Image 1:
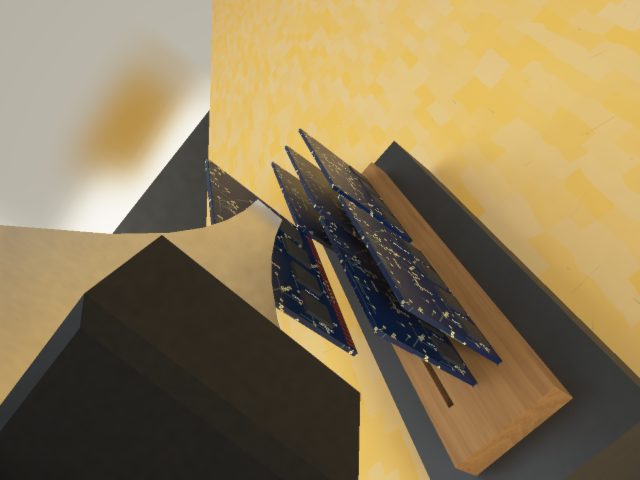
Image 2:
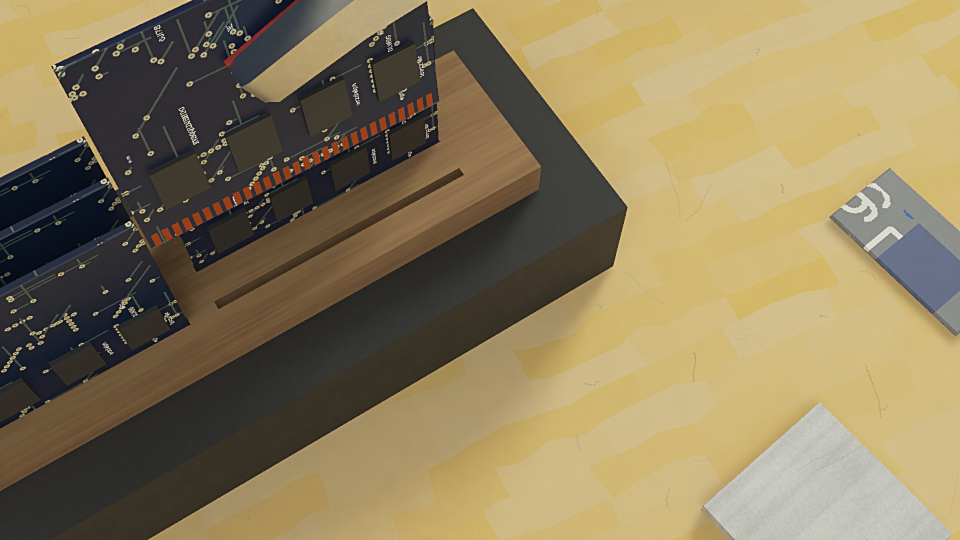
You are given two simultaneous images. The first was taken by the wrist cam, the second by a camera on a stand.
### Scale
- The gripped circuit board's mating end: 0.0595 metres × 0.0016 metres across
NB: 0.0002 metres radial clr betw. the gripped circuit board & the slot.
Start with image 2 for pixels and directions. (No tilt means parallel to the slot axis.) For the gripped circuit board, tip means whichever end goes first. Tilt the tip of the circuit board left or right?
Left

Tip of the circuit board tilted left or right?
Right

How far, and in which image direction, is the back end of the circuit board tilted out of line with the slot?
2° to the left

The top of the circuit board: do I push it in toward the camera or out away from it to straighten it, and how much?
In toward the camera, 5 degrees

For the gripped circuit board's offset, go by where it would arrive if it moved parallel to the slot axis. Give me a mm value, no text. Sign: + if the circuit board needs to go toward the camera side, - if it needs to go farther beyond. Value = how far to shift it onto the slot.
-4

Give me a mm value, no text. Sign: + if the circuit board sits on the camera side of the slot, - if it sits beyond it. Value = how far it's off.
4

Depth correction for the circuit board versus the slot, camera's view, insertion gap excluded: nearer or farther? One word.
farther

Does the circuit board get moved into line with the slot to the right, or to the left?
right

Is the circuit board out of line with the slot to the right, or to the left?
left
